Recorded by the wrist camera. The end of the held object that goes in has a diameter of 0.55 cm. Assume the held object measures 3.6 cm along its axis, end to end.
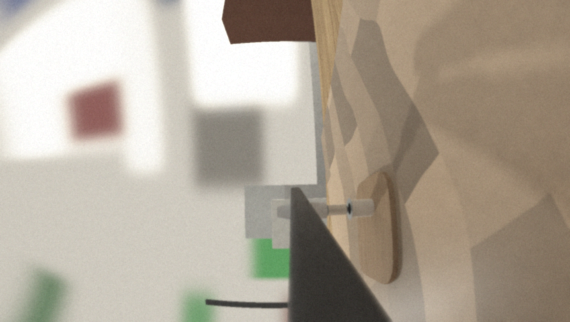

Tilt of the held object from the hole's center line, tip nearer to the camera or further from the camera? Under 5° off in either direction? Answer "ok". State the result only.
ok

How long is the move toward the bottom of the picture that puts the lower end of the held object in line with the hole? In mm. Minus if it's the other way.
0

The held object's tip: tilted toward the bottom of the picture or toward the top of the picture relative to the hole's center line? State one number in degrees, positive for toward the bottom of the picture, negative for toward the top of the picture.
0
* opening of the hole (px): (349, 208)
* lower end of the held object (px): (346, 209)
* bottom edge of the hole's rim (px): (349, 214)
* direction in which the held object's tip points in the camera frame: [1.00, -0.02, 0.00]
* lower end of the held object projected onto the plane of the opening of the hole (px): (349, 209)
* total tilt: 0°
